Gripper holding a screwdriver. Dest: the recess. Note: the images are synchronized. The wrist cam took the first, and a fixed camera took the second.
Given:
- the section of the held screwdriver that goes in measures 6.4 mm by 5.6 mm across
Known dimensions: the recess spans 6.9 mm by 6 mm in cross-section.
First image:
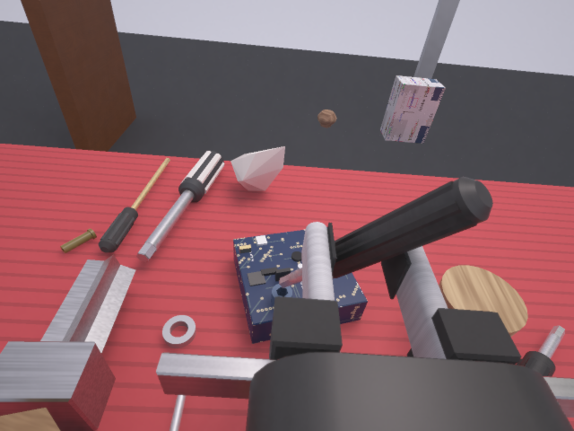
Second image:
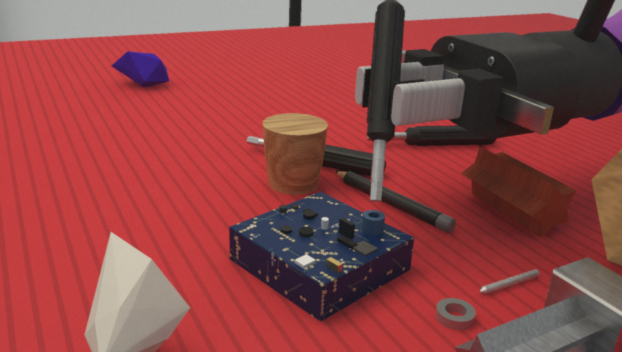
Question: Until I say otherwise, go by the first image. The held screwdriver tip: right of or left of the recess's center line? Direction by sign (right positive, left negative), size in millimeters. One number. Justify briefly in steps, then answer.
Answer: Lower end at [283, 282], recess at [282, 291]
Gap along the axis ≈ 8.0 mm
Pushed straight in, it lands at [282, 291]
Its miss has a component of 0.0 px right
Scale that way ≈ 1.78 px/mm
Offset = 0.0 / 1.78 = 0.0 mm
Answer: 0.0
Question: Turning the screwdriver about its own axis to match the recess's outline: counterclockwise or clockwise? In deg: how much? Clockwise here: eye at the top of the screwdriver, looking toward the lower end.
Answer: 17° counterclockwise
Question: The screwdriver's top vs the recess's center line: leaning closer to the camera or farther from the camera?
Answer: closer
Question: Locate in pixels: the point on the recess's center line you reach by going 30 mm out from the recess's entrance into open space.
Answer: [286, 255]
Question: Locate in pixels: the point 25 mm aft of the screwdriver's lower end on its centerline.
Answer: [310, 270]
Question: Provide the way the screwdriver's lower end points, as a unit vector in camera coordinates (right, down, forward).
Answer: [-0.54, 0.39, 0.74]
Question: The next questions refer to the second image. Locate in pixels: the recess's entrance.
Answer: [374, 215]
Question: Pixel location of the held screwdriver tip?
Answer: [375, 201]
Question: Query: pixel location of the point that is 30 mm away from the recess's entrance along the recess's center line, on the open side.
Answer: [379, 162]
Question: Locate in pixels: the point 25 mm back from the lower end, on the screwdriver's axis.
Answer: [379, 154]
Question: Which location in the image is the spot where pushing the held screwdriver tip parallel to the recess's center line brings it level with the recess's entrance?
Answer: [374, 215]
